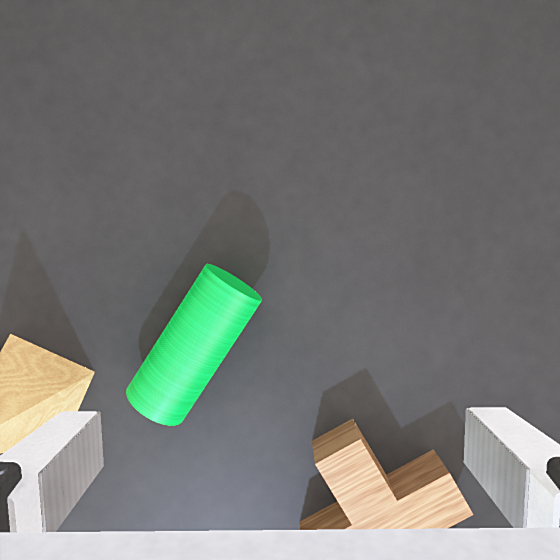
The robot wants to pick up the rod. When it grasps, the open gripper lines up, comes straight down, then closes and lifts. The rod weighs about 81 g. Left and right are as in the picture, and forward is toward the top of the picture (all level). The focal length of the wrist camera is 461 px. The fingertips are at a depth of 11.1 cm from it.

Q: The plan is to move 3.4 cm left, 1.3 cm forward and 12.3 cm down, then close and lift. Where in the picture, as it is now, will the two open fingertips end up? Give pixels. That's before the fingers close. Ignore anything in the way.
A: [127, 300] and [300, 299]

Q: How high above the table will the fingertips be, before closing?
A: 4.5 cm

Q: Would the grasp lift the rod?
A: No

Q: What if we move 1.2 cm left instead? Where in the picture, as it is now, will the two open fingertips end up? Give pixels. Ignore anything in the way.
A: [53, 438] and [415, 435]

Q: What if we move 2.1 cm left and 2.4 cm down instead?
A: [60, 400] and [358, 397]
